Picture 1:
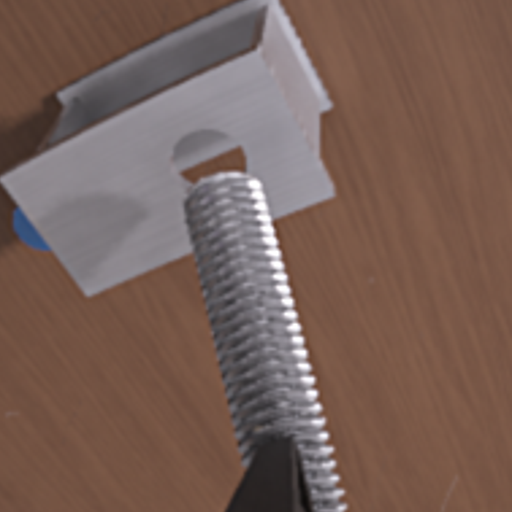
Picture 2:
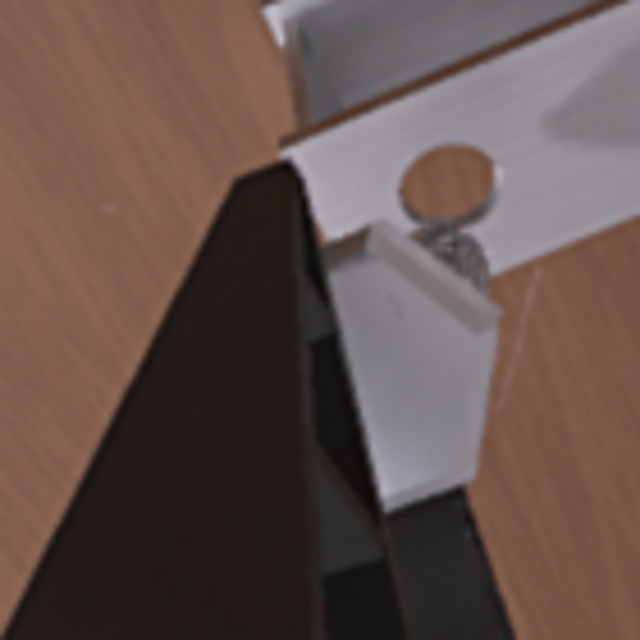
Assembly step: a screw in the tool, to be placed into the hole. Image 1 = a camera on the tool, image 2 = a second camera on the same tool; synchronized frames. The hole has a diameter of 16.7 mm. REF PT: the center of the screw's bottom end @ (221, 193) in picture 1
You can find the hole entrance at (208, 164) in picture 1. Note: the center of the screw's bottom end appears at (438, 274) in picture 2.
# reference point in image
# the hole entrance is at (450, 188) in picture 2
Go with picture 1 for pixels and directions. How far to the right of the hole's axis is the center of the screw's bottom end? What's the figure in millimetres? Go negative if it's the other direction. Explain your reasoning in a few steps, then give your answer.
Tip at (221, 193), hole at (208, 164)
Gap along the axis ≈ 19.1 mm
Pushed straight in, it lands at (229, 152)
Its miss has a component of 18.3 px right
Scale that way ≈ 4.7 px/mm
Offset = 18.3 / 4.7 = 3.9 mm
=> 3.9

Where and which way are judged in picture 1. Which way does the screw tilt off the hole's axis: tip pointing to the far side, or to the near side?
Near side

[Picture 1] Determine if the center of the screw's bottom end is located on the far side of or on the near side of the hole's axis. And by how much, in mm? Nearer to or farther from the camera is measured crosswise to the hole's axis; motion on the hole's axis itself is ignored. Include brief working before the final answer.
Picture 1: tip at (221, 193), hole at (208, 164)
Picture 2: tip at (438, 274), hole at (450, 188)
Let g be the gap along the axis, d the offset away from picture 1's camera, and s the offset to the right in picture 1
s ≈ 3.9 mm
In picture 1 it looks 5.2 mm out along the axis: 0.45 g + 0.89 d - 0.02 s = 5.2
In picture 2 it looks 11.6 mm out along the axis: 0.56 g - 0.71 d - 0.44 s = 11.6
Solving: g = 19.1 mm, d = -3.7 mm
=> Near side, 3.7 mm
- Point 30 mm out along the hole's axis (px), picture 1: (191, 234)
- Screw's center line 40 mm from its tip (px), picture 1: (267, 380)
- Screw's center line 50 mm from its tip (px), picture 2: (396, 326)
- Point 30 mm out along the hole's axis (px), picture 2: (484, 302)
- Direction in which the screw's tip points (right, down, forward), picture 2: [0.22, -0.11, 0.97]
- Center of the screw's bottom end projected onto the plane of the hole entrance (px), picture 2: (420, 204)

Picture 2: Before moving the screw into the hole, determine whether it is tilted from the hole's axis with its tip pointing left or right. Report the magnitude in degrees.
Right, 6 degrees

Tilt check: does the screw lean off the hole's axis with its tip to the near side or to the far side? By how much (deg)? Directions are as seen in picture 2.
Far side, 32 degrees

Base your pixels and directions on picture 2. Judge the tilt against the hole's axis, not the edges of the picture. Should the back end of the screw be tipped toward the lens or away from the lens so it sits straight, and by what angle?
Away from the lens, 32°
